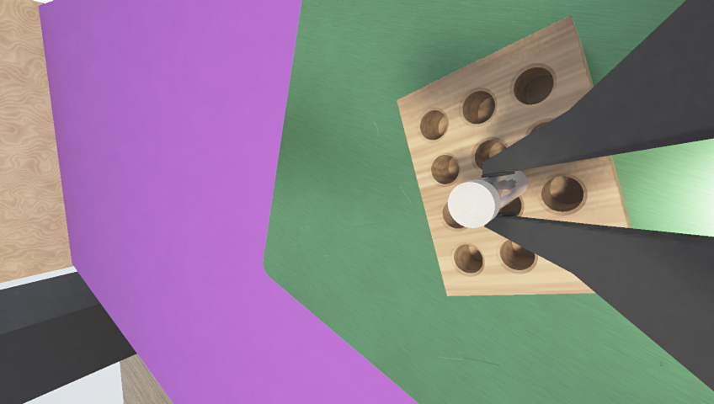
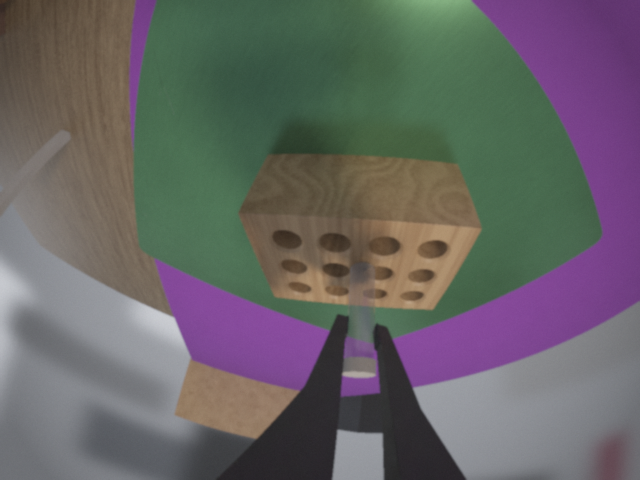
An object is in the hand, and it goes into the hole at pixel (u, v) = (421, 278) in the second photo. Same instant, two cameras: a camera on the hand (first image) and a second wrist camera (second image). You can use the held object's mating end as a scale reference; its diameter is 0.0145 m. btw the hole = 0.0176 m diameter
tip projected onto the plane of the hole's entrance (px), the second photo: (362,267)
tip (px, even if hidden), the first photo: (513,182)
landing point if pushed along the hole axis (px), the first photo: (513,182)
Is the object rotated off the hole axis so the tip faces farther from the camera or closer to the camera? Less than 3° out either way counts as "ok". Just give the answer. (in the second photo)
ok
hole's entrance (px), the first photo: (516,255)
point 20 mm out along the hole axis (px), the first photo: (506,266)
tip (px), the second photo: (362,267)
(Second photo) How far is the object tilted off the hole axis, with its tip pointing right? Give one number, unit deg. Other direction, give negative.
-2
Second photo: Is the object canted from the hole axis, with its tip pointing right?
no
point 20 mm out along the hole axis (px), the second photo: (423,306)
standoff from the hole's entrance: 0.4 mm
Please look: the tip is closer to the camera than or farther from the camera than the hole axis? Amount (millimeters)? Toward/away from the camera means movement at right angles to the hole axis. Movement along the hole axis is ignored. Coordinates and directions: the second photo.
closer, 14.0 mm
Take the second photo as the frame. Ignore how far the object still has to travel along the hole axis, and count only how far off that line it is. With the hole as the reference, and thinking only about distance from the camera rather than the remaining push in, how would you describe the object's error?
Closer to the camera than the target
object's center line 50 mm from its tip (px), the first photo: (482,199)
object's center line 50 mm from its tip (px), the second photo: (359,349)
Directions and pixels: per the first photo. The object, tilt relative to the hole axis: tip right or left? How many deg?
0°
